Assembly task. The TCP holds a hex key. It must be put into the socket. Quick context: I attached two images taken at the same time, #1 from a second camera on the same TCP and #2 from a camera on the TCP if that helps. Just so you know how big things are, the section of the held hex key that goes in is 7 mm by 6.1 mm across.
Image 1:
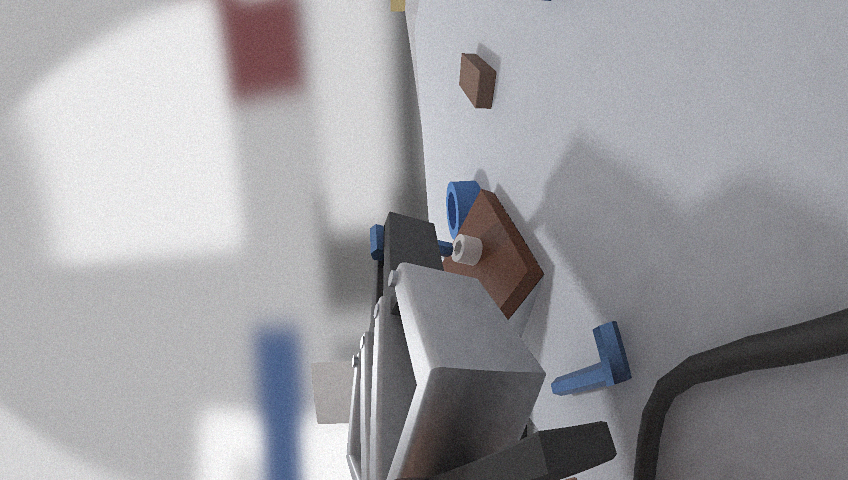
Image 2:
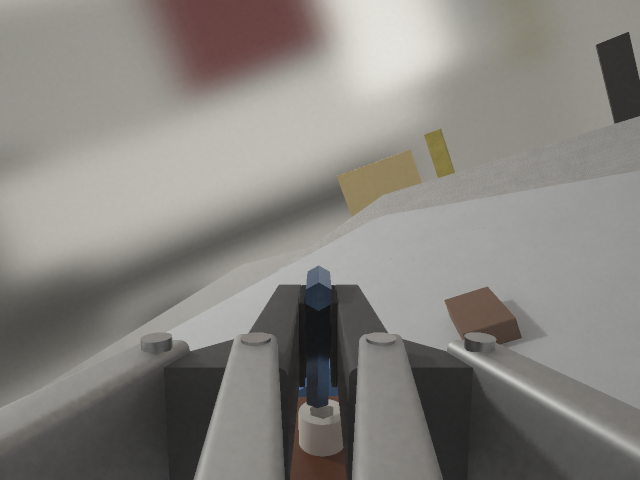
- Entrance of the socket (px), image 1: (457, 247)
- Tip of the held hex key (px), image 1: (450, 250)
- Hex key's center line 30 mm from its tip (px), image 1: (389, 237)
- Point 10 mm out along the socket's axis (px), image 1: (438, 243)
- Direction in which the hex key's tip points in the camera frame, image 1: [0.92, 0.19, 0.35]
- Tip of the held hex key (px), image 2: (317, 402)
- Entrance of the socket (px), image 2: (322, 411)
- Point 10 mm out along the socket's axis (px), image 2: (322, 378)
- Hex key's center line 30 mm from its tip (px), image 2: (318, 300)
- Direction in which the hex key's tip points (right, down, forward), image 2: [-0.01, 0.98, 0.21]
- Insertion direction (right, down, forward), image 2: [0.00, 0.99, 0.17]
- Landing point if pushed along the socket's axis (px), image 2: (317, 413)
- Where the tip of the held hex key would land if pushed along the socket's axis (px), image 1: (457, 251)
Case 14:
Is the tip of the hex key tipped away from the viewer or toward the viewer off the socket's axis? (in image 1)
Away
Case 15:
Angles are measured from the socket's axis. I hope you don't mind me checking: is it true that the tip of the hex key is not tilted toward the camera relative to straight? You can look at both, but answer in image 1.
Yes
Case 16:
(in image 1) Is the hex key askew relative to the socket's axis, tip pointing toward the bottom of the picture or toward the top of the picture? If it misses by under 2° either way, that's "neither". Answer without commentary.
neither
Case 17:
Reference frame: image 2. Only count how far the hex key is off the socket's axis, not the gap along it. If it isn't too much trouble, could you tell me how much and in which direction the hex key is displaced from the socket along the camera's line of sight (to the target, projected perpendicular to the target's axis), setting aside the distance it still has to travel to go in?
1 mm toward the camera
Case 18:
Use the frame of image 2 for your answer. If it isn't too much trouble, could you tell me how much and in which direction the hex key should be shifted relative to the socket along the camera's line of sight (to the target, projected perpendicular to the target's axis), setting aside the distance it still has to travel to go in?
1 mm away from the camera
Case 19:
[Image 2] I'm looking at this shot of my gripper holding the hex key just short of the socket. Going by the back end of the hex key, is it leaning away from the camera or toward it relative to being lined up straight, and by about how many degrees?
Toward the camera, 2.2°
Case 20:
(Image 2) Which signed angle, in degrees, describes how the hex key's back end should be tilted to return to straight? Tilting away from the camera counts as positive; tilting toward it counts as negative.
+2.2°
